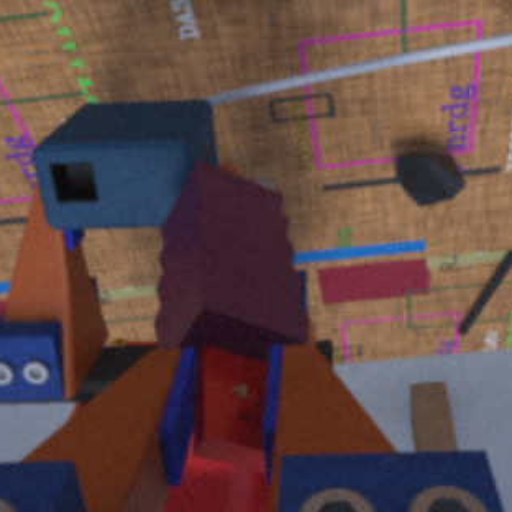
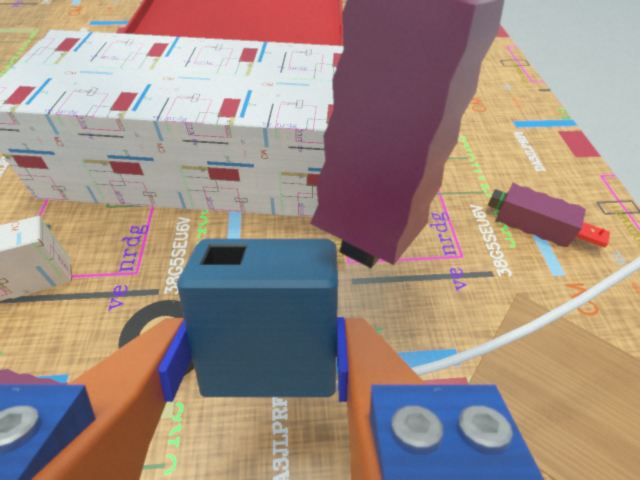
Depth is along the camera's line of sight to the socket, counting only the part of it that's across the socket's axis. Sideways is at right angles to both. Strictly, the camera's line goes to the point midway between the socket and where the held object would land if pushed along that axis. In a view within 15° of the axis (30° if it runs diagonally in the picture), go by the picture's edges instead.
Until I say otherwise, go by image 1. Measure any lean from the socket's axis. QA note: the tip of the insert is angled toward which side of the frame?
Left
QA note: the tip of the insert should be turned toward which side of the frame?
Right
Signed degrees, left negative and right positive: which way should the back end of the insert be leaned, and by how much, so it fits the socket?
-12°
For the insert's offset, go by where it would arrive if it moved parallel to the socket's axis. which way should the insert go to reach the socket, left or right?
left
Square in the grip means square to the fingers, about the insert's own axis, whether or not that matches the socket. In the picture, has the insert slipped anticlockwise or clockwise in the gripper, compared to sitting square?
clockwise
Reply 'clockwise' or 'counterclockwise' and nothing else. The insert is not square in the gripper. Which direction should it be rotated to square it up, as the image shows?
counterclockwise
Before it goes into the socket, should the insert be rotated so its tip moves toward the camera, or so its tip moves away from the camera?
It should be rotated so its tip moves away from the camera.
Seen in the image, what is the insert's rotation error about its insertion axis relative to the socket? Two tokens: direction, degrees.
clockwise 32
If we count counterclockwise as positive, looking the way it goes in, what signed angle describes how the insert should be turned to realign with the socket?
32°
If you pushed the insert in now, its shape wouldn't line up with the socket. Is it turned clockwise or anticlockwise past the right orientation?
It's turned clockwise past it.
